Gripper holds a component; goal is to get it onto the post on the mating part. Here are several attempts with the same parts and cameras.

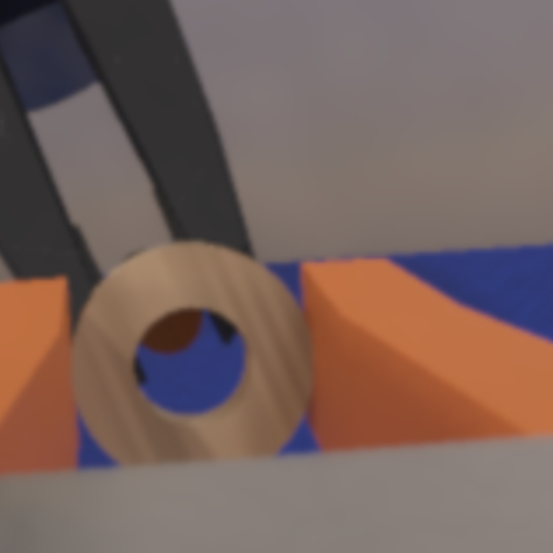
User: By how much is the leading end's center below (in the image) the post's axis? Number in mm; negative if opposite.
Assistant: 0.0
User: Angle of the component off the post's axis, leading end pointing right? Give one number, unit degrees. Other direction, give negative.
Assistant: 0
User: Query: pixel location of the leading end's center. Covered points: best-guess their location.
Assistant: [188, 359]

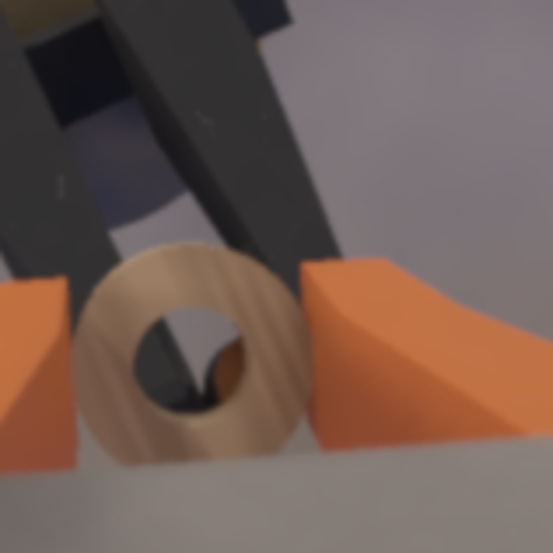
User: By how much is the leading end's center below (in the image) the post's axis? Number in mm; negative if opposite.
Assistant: -1.0
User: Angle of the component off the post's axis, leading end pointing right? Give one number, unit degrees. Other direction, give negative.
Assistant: -4
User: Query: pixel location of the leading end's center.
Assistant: [188, 359]

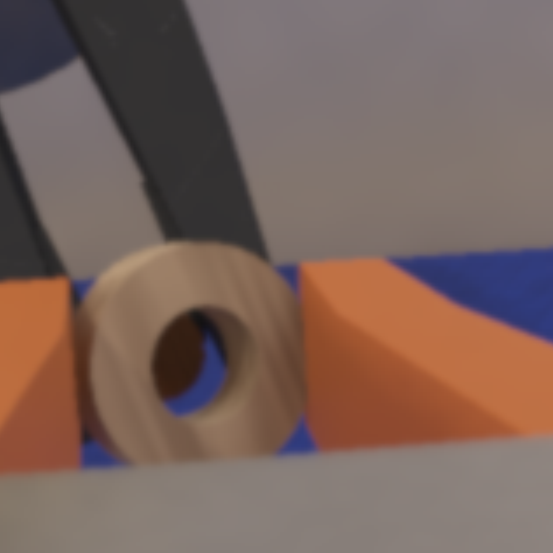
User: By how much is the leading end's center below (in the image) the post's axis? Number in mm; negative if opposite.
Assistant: 0.1
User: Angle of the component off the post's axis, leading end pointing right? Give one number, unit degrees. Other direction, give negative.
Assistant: -20
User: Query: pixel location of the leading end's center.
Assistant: [175, 360]

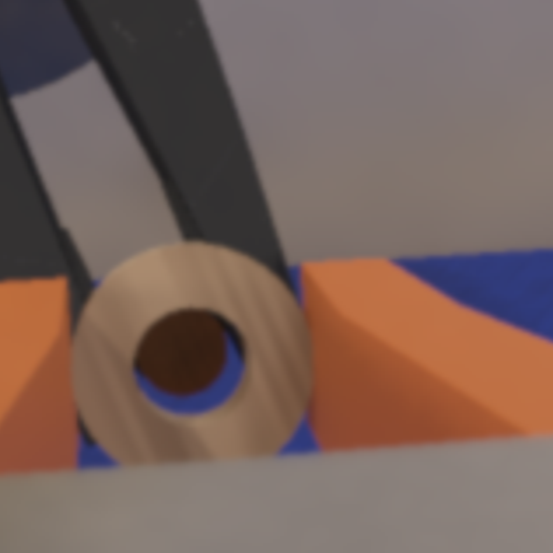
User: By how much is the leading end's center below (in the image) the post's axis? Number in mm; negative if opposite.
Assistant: 0.0
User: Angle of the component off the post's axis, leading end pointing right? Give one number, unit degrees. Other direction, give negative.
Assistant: 0
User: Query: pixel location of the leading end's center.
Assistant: [188, 359]

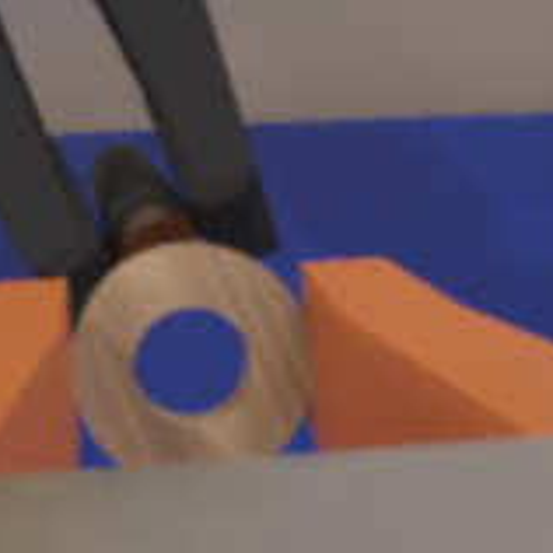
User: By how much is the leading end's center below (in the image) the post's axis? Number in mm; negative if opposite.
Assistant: 6.7
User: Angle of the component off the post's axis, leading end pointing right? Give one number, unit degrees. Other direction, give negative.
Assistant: 2
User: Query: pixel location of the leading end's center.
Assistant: [188, 359]

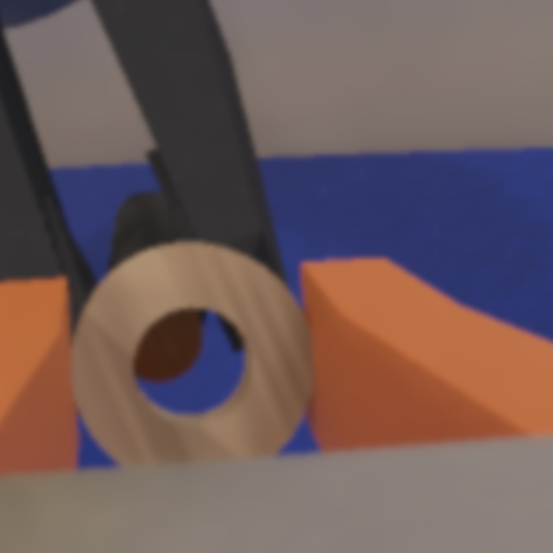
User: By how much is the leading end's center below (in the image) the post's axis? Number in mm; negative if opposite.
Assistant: 0.6
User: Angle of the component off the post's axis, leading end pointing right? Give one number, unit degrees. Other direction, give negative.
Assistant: -1
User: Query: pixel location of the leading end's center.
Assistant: [188, 359]

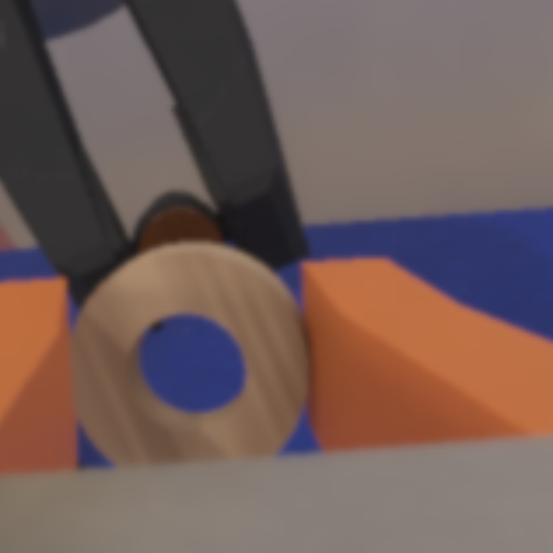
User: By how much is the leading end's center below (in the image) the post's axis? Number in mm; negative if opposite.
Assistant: 9.8
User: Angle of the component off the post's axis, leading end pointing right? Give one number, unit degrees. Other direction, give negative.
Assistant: 8
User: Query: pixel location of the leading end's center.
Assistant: [195, 357]
